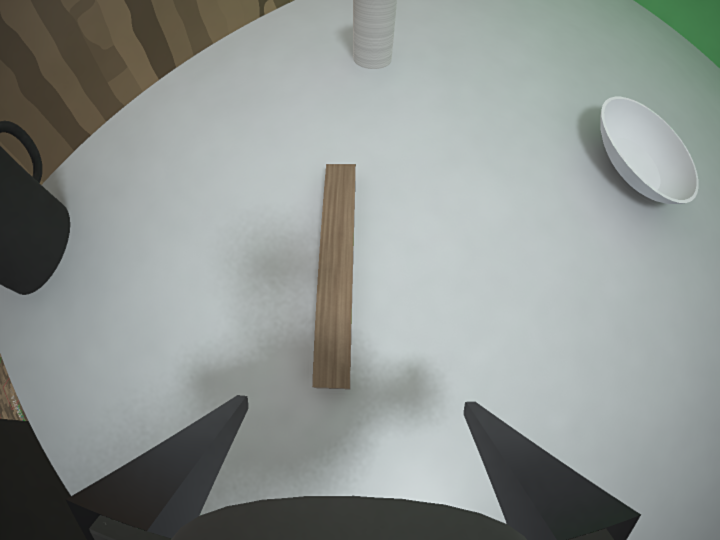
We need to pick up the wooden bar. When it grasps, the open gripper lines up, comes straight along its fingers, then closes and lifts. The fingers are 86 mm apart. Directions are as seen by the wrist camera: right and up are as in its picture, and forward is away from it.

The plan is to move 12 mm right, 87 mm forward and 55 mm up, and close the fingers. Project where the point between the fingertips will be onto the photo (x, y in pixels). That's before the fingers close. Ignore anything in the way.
[377, 267]

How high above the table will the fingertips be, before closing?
6 mm

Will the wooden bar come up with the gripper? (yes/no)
yes
